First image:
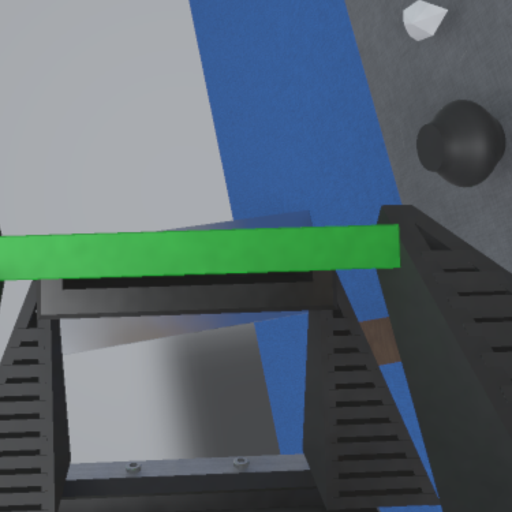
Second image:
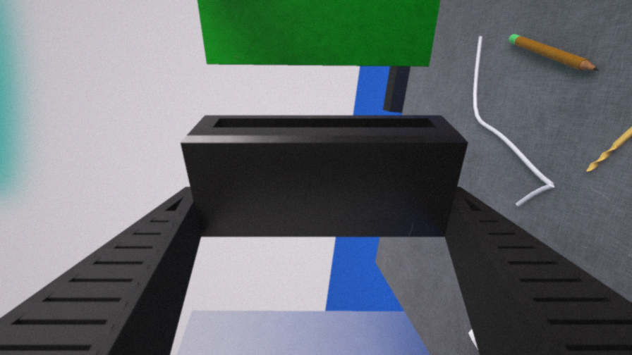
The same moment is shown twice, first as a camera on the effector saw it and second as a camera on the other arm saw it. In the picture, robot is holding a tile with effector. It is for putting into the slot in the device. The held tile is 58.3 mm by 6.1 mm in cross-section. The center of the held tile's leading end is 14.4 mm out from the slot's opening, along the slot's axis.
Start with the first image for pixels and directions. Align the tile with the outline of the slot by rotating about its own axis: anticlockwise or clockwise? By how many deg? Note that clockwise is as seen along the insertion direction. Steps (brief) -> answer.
Across its leading end, its midline runs from (181, 230) to (182, 259)
Matched to the slot, that would run from (181, 230) to (182, 259)
So it's rolled about 0°
Answer: 0°
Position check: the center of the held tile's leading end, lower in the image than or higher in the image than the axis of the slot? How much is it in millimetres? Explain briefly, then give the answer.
Leading end at (181, 244), slot at (188, 270)
Gap along the axis ≈ 14.4 mm
Pushed straight in, it lands at (180, 242)
Its miss has a component of 27.8 px toward the top of the picture
Scale that way ≈ 4.24 px/mm
Offset = 27.8 / 4.24 = 6.6 mm
Answer: 6.6 mm higher
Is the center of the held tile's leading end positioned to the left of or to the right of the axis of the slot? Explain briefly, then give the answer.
Leading end at (181, 244), slot at (188, 270)
Gap along the axis ≈ 14.4 mm
Pushed straight in, it lands at (180, 242)
Its miss has a component of 7.9 px to the left
Scale that way ≈ 4.22 px/mm
Offset = 7.9 / 4.22 = 1.9 mm
Answer: left
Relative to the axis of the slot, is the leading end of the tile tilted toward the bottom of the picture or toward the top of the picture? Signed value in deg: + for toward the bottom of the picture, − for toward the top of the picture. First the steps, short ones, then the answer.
Leading end at (181, 244)
30 mm back along its center line: (188, 248)
If it were straight, that would be at (186, 251)
The difference has a component of 2.3 px toward the top of the picture
At about 6.03 px/mm, that's 2.3 / 6.03 = 0.4 mm
Its tail end leans asin(0.4 / 30) = 1° that way, so its leading end points toward the bottom of the picture
Answer: +1
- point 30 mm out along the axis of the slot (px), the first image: (193, 282)
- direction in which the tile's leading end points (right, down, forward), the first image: [-0.04, 0.07, 1.00]
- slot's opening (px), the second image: (324, 122)
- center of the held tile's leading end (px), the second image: (318, 63)
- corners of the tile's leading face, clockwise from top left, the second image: (206, 64), (213, 60), (422, 62), (429, 66)
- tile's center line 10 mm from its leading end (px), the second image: (318, 22)
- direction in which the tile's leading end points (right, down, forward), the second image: [-0.01, 0.88, 0.48]
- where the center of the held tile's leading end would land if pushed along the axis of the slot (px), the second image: (317, 114)
